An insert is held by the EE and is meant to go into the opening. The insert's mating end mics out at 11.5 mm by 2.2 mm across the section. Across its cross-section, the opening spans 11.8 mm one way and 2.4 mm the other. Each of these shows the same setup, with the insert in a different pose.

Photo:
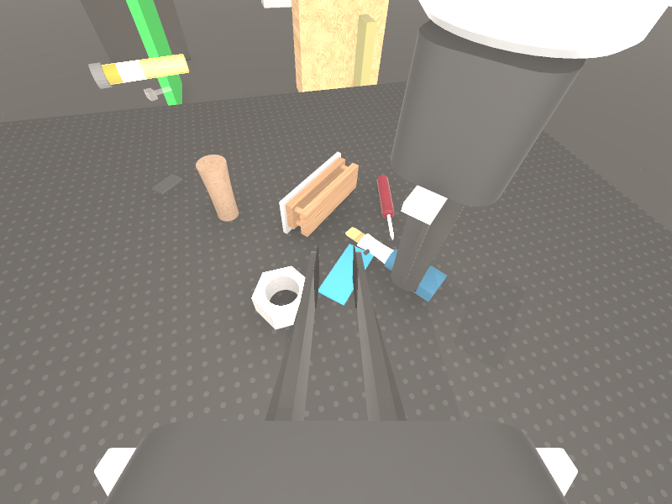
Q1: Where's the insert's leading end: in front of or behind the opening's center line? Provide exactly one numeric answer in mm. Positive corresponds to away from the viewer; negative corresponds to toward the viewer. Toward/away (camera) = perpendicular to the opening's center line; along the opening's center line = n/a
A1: 3

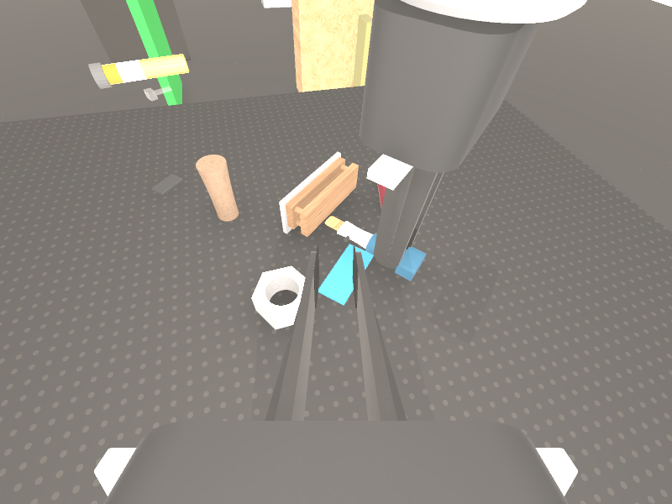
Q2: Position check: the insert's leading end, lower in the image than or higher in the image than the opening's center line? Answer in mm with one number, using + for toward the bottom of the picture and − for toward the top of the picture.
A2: 0
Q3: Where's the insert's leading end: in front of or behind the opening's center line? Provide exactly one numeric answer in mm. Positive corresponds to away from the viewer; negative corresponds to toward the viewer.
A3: 0

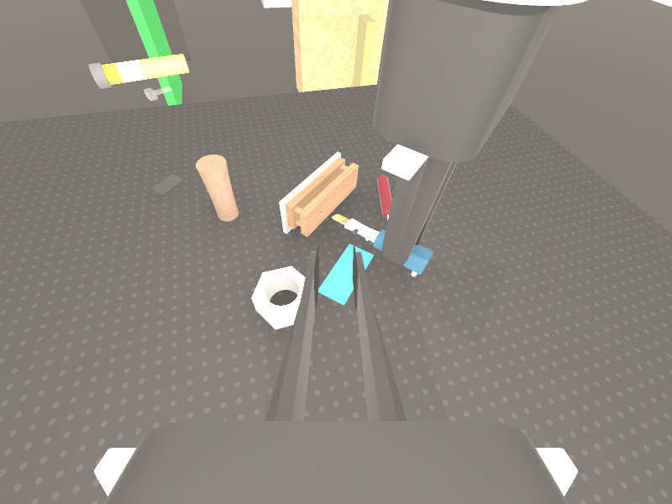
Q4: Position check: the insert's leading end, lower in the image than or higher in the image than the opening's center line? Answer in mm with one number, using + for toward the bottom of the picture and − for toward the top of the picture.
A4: -5
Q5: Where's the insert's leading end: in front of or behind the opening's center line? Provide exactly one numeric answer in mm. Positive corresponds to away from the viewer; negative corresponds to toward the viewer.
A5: 0

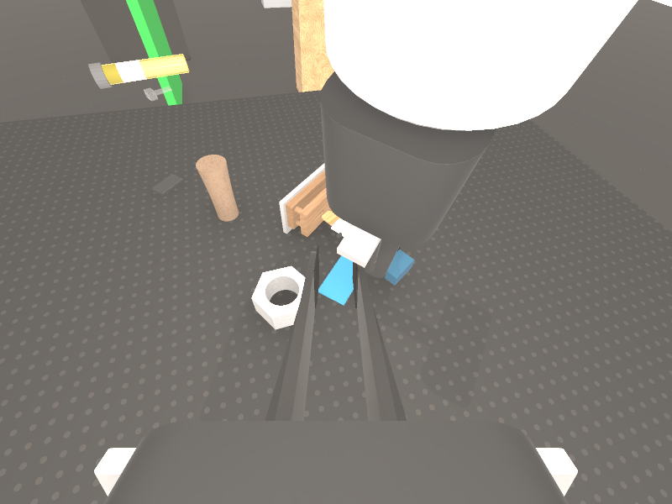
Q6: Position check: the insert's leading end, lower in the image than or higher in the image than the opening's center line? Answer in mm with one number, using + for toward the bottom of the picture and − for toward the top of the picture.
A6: -3
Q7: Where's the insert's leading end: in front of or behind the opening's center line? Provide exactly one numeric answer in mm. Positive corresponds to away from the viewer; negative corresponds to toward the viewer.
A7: 2

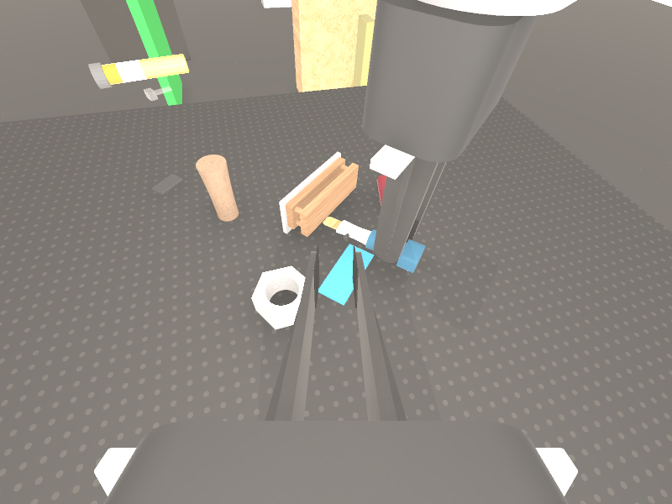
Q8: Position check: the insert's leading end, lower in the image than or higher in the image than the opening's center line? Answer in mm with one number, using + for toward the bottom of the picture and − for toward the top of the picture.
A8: 1
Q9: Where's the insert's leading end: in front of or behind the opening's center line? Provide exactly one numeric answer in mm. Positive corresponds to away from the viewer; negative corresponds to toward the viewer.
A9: 1

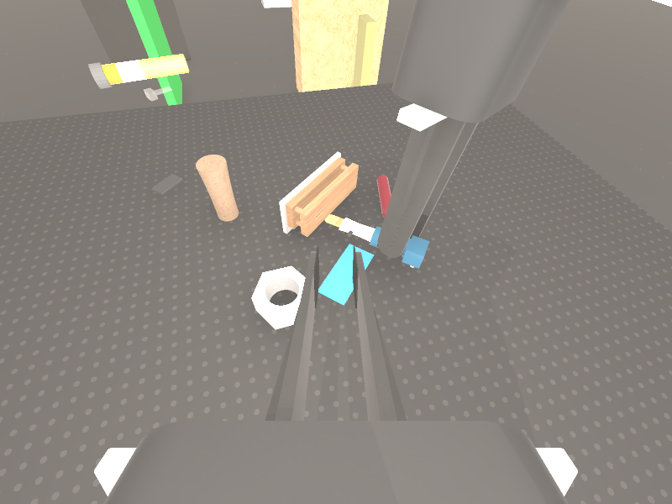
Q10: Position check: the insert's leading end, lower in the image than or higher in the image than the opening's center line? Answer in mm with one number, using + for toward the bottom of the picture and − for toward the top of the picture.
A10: -1
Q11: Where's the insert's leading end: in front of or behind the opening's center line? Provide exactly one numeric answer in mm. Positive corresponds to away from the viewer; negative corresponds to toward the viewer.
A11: -3
